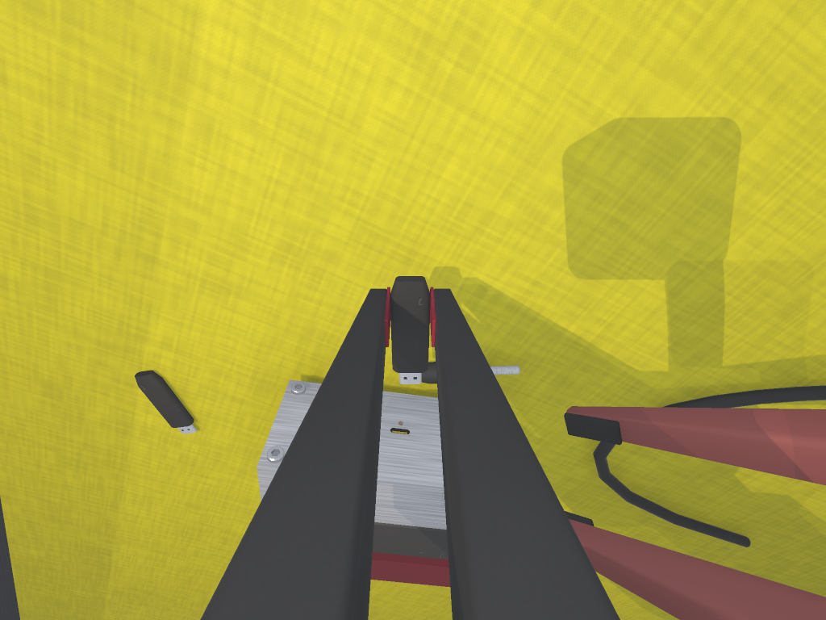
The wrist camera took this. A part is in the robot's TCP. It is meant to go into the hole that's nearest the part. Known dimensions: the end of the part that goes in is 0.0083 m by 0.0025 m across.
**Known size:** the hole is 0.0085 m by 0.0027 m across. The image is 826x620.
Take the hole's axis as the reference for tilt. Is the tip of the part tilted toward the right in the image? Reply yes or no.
yes
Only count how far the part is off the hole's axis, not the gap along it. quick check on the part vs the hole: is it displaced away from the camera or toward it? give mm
toward the camera, 5 mm
